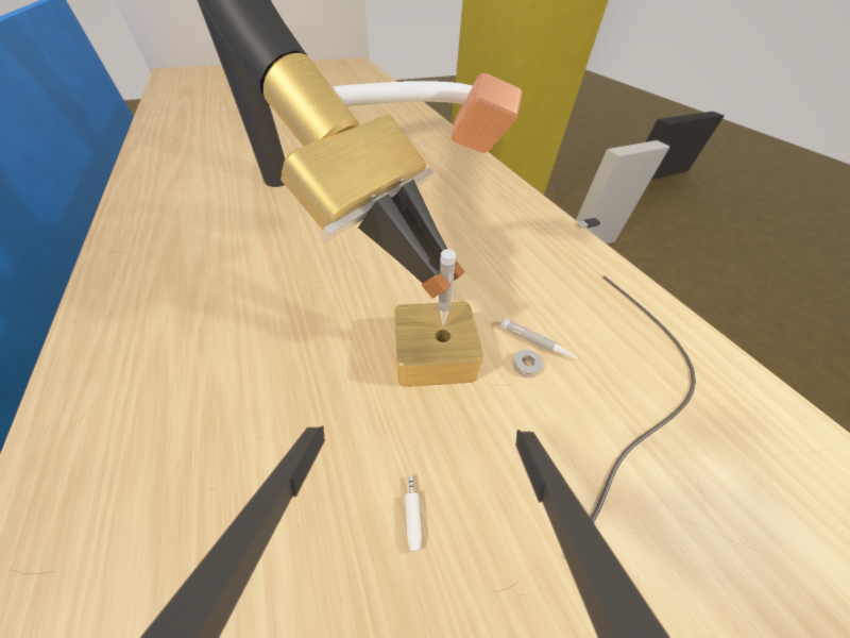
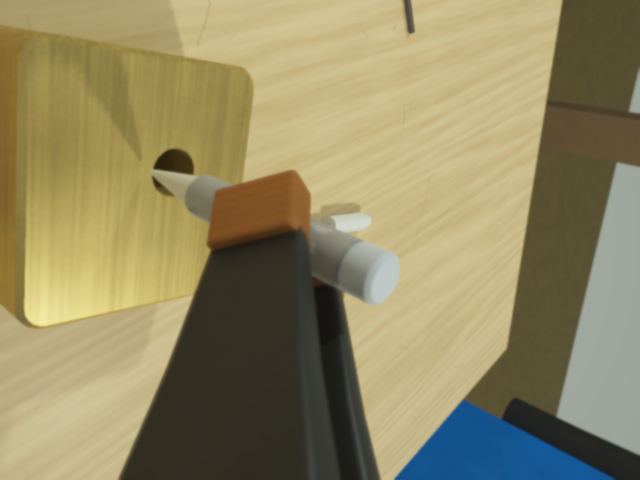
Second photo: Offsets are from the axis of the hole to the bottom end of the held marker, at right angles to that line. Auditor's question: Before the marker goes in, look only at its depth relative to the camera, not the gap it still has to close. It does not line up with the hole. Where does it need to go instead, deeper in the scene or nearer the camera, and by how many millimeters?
Deeper in the scene, 10.5 mm
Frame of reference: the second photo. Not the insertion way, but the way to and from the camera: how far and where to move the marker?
10.5 mm farther from the camera
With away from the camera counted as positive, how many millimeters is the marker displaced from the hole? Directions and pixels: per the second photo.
-10.5 mm
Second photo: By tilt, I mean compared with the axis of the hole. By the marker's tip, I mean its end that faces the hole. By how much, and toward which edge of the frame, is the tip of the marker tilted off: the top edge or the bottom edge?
2° toward the top edge
